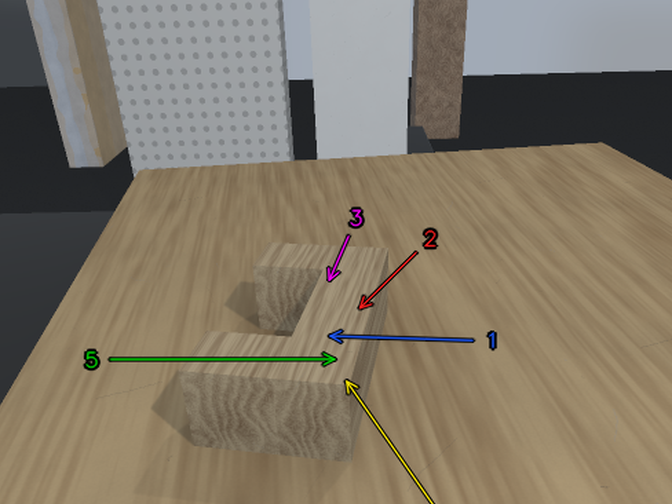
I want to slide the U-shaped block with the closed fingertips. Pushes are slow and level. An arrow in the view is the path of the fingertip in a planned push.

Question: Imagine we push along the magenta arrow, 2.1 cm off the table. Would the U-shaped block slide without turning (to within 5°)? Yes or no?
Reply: Yes
